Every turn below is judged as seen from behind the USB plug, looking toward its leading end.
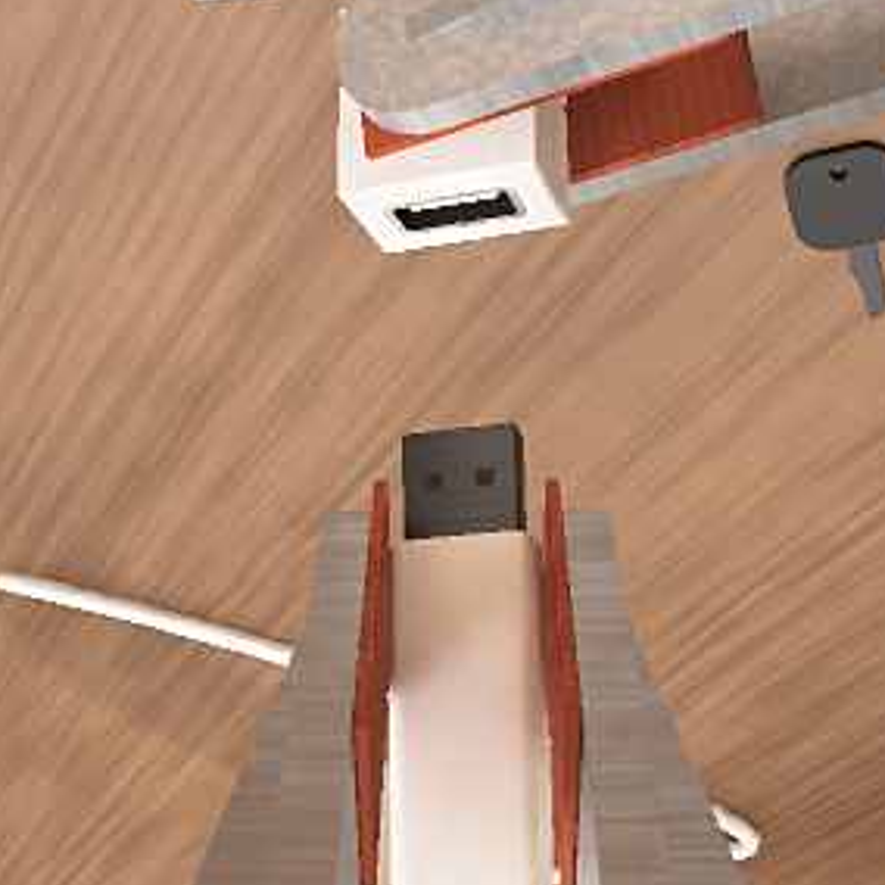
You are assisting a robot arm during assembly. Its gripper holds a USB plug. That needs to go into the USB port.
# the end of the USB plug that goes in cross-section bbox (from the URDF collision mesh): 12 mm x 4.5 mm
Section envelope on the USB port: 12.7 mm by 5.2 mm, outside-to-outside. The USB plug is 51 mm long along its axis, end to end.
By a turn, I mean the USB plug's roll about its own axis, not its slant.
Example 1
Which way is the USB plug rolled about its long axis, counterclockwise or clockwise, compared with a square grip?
counterclockwise
